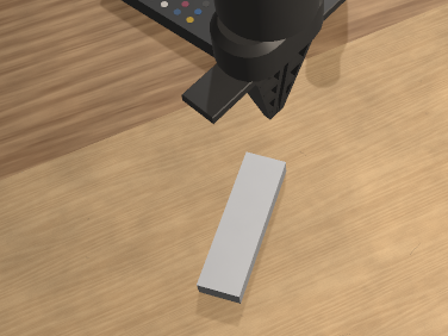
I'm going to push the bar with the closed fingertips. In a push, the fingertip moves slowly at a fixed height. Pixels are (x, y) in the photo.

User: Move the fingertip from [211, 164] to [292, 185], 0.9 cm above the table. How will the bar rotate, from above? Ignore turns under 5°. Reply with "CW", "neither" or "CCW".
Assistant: CW
